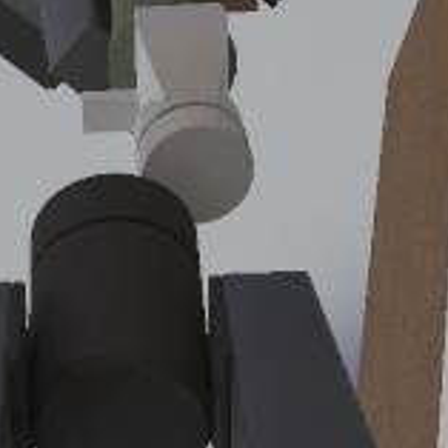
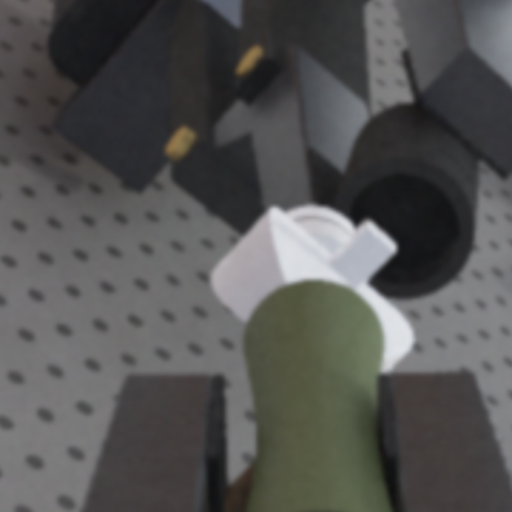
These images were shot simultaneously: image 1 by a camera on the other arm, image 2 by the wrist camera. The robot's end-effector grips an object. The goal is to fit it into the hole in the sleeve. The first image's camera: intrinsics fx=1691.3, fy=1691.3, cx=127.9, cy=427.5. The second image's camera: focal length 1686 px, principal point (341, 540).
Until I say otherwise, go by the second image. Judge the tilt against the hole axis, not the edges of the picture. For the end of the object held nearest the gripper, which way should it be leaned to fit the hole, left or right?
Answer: left
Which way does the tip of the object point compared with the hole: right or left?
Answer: Left
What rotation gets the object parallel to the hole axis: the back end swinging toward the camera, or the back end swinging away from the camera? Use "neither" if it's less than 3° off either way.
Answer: neither
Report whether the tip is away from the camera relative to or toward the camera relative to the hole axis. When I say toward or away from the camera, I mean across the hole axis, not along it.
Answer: Away
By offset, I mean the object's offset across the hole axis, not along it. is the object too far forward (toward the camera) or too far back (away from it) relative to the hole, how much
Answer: too far back, 4.1 mm
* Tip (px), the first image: (197, 175)
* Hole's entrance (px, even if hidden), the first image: (114, 242)
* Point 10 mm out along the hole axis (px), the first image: (111, 178)
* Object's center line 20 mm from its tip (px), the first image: (175, 79)
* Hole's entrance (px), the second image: (402, 230)
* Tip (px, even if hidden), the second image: (311, 253)
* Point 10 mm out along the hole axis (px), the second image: (396, 261)
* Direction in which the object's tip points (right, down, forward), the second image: [-0.03, -0.51, 0.86]
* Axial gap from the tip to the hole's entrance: 2.2 mm
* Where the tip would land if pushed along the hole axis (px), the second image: (314, 246)
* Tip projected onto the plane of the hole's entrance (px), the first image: (199, 190)
